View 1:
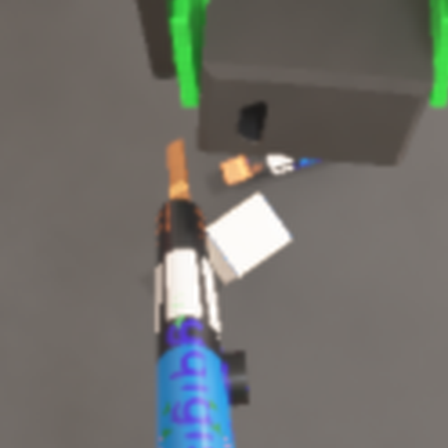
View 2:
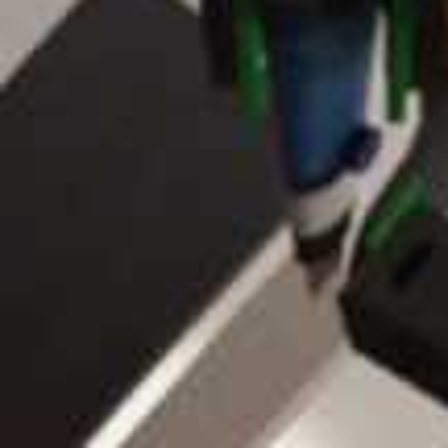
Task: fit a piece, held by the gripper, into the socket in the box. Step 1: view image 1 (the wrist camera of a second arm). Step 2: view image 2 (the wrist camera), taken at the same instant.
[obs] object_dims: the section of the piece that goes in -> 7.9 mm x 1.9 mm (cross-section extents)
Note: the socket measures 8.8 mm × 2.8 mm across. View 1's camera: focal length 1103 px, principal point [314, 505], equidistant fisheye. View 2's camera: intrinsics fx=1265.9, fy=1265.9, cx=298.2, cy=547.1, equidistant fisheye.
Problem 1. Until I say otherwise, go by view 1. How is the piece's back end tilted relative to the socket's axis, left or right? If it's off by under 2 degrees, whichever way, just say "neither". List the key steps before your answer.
Leading end at [177, 158]
30 mm back along its center line: [191, 386]
If it were straight, that would be at [161, 399]
The difference has a component of 30.4 px right
At about 9.3 px/mm, that's 30.4 / 9.3 = 3.3 mm
Its back end leans asin(3.3 / 30) = 6° that way, so its leading end points left
Answer: Right

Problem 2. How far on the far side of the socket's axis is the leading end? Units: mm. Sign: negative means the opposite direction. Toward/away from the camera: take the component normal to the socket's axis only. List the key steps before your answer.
View 1: leading end at [177, 158], socket at [251, 122]
View 2: leading end at [322, 277], socket at [410, 264]
Let g be the gap along the axis, d the offset away from view 1's camera, and s the offset to the right in view 1
s ≈ -8.2 mm
In view 1 it looks 4.5 mm out along the axis: 0.85 g + 0.52 d + 0.02 s = 4.5
In view 2 it looks 0.3 mm out along the axis: 0.54 g - 0.61 d - 0.58 s = 0.3
Solving: g = 0.7 mm, d = 7.9 mm
Answer: 7.9

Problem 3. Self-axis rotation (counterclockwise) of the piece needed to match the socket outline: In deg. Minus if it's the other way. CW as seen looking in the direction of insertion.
-6

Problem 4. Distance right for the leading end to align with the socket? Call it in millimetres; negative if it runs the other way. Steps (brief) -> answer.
Leading end at [177, 158], socket at [251, 122]
Gap along the axis ≈ 0.6 mm
Pushed straight in, it lands at [177, 153]
Its miss has a component of 71.4 px left
Scale that way ≈ 8.7 px/mm
Offset = 71.4 / 8.7 = 8.2 mm
Answer: 8.2

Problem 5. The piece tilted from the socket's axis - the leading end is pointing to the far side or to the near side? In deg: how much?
7 degrees to the far side

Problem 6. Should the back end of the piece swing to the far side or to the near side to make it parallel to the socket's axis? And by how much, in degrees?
7 degrees to the far side
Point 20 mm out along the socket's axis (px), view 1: [243, 284]
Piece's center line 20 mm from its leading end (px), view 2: [323, 183]
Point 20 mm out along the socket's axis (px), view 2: [393, 173]
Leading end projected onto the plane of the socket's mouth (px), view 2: [323, 280]
